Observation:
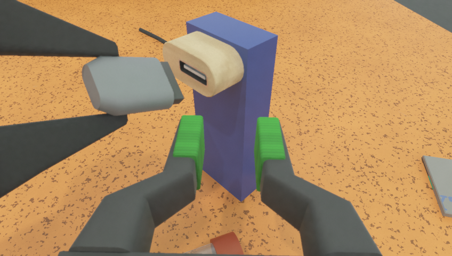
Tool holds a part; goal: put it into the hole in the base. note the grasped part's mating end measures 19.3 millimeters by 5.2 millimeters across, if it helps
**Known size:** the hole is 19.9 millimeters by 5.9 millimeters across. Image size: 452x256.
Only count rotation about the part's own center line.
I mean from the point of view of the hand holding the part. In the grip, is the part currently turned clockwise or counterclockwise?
counterclockwise
